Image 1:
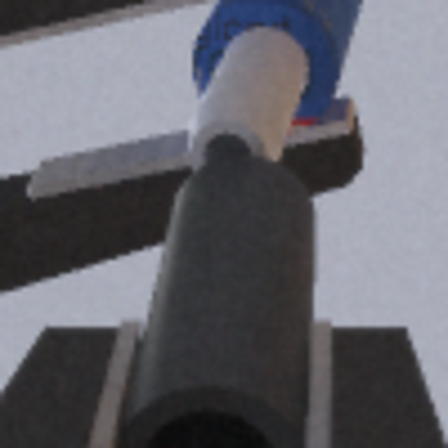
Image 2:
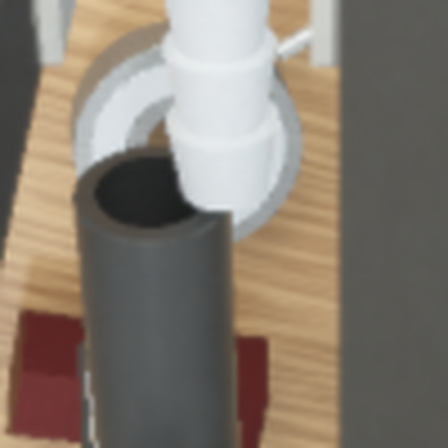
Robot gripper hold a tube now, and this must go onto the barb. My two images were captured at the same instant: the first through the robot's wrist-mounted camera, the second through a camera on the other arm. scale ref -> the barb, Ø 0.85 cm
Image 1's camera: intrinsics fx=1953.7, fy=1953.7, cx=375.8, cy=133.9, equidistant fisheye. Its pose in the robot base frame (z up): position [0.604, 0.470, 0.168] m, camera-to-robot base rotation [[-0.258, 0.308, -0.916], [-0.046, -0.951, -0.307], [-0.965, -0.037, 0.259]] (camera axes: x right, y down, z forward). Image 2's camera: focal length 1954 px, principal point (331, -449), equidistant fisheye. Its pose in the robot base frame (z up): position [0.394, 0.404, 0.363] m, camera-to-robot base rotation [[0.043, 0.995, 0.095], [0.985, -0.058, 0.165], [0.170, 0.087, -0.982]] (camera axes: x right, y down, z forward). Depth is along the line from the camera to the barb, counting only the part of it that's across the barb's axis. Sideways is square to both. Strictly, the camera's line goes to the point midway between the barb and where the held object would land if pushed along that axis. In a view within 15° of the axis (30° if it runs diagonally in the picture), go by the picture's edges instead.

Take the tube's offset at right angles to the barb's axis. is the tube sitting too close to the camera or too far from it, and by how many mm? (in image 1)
too far from the camera, 5 mm

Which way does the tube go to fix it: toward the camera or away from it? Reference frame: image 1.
Toward the camera, 5 mm.

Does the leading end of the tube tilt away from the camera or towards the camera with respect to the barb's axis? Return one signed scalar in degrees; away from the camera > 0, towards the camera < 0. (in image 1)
+2

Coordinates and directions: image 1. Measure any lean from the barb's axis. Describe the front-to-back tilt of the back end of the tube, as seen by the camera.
Leaning toward the camera
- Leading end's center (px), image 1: (244, 221)
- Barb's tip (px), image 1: (227, 156)
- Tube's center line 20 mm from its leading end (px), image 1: (231, 313)
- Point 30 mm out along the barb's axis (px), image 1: (169, 292)
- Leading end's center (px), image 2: (151, 191)
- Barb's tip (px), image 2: (225, 186)
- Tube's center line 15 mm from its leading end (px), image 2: (159, 328)
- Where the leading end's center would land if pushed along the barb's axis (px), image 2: (151, 185)
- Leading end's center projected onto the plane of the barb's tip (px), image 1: (245, 219)

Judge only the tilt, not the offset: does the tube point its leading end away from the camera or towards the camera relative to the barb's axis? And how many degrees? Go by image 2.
Towards, 5°

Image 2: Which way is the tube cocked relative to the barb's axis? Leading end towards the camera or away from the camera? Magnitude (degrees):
Towards, 5°
